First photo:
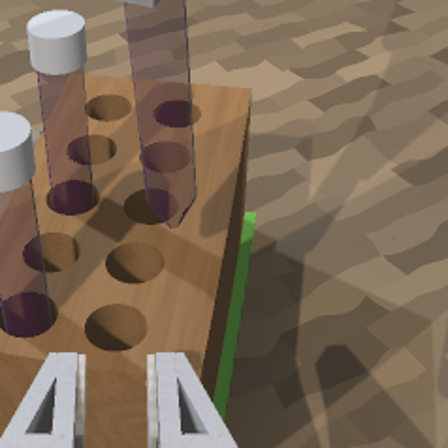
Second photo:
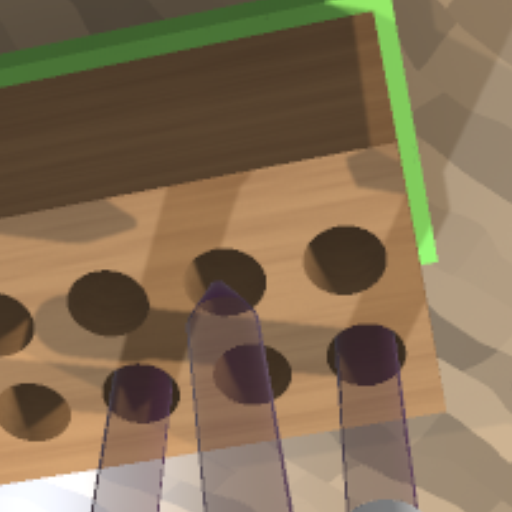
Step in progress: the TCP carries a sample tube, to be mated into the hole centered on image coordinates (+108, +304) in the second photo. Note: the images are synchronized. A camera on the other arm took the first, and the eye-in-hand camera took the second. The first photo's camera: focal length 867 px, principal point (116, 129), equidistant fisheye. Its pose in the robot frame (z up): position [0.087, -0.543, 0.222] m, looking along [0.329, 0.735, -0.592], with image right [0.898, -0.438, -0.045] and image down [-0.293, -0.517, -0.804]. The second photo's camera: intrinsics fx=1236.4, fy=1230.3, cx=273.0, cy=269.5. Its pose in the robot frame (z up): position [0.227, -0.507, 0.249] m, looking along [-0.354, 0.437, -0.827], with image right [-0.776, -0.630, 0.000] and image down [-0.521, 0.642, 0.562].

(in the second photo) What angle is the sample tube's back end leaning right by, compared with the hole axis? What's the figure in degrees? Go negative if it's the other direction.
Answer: 6.6
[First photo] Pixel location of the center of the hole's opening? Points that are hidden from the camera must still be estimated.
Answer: (151, 206)
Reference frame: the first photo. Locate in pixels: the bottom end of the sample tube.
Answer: (173, 224)
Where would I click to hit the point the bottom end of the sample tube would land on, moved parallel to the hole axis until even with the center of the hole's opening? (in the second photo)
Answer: (221, 234)
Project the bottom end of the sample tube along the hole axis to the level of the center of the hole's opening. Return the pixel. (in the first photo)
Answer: (173, 272)
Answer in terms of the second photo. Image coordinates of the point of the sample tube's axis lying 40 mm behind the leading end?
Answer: (240, 454)
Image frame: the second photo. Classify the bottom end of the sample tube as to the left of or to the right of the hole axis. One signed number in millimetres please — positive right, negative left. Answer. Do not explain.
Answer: 18.5
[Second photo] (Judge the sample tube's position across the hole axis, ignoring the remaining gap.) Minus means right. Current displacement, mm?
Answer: -18.5 mm
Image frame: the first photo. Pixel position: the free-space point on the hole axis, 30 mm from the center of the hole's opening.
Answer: (148, 116)
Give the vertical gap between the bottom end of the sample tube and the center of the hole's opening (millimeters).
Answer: 16.6 mm
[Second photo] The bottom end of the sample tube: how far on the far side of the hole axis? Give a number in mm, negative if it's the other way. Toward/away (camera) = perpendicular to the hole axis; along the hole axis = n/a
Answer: -18.3
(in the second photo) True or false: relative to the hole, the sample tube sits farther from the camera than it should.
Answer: False
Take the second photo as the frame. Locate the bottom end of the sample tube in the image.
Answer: (218, 288)
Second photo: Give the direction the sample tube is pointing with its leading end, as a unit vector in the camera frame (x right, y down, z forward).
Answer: [-0.12, -0.56, 0.82]
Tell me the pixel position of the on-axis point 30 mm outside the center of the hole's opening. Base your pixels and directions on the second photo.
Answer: (87, 411)
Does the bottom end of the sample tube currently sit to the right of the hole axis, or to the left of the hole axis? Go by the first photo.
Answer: right
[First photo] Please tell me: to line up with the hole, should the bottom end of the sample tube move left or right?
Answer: left
